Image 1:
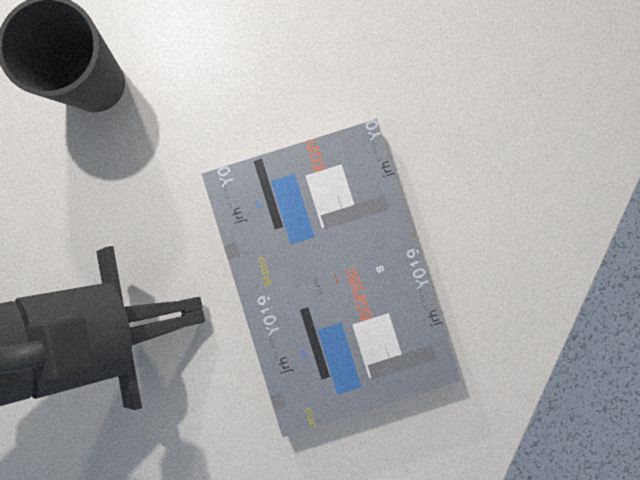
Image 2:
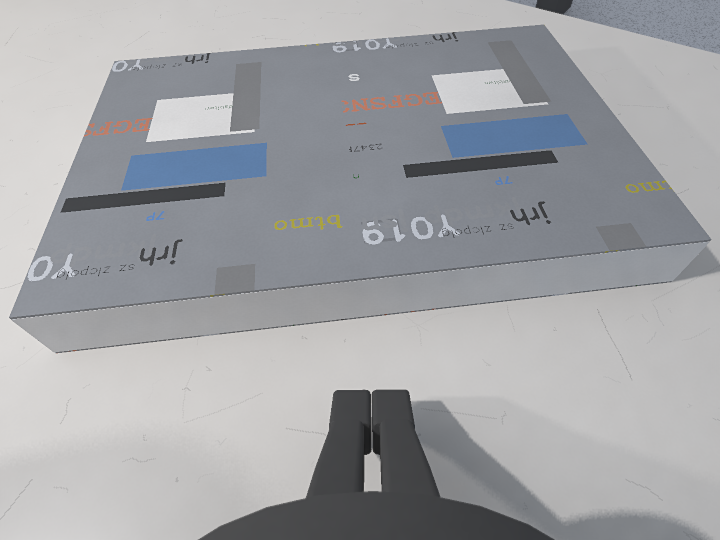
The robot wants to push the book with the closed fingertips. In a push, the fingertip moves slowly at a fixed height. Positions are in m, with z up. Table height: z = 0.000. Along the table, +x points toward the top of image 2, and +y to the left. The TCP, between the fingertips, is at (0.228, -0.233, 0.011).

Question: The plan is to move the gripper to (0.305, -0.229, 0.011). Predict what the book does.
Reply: It slides along with almost no turn.
